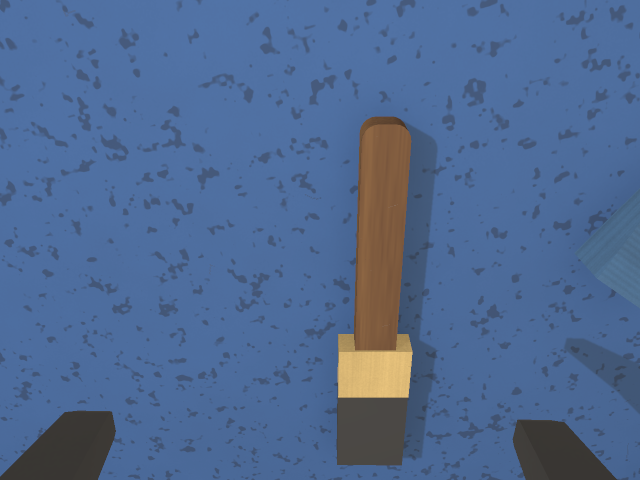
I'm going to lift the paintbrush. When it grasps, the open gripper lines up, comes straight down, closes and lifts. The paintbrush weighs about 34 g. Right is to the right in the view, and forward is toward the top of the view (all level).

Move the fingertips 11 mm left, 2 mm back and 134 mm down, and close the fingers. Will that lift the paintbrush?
No

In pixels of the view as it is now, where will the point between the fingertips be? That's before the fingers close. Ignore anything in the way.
(291, 166)

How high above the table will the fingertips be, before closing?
5 mm

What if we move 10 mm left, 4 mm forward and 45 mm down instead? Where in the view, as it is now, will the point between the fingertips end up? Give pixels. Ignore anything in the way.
(275, 267)

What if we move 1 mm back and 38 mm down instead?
(317, 302)

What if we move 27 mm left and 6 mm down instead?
(158, 397)
